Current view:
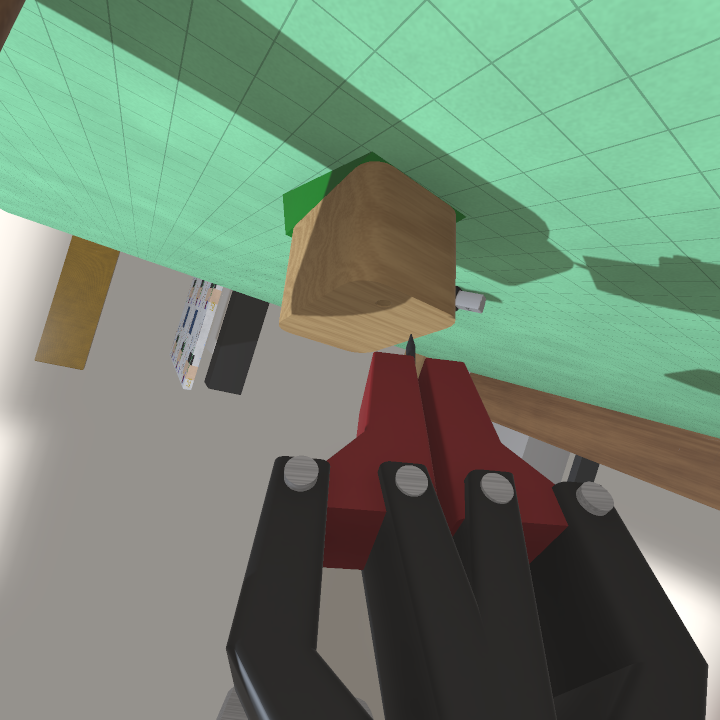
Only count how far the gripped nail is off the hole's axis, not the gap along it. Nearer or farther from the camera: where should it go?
nearer
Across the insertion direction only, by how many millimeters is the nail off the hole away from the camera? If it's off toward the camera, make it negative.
+1.9 mm
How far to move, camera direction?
1.9 mm toward the camera.
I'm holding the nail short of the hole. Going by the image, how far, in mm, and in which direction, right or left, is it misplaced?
6.7 mm, right
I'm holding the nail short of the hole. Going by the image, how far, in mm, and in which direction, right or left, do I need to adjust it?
6.7 mm, left
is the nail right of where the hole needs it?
yes
